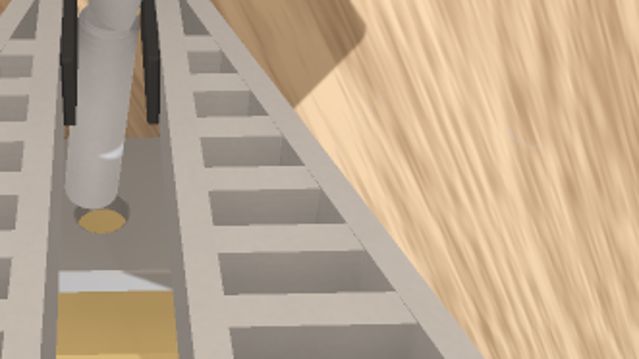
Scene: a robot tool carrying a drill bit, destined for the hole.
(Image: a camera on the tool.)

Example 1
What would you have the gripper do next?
Swing the drill bit's back end 6° left and 3° away from the camera, pivoting on its leading end. Move the drill bit 1.8 mm right. Then guide it straight in.

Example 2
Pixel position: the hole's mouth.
[101, 210]

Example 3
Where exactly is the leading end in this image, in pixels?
[91, 191]

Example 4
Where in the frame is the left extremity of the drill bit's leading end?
[70, 190]

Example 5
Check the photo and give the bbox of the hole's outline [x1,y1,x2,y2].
[75, 190, 128, 232]

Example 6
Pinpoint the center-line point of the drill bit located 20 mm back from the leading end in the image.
[99, 109]

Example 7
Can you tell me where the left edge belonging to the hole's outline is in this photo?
[74, 212]

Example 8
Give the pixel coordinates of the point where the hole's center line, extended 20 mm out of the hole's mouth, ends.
[98, 127]

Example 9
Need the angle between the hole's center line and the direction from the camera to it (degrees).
42

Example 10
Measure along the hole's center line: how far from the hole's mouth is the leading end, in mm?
5.3 mm

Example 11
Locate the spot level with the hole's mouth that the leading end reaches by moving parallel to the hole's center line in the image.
[91, 212]
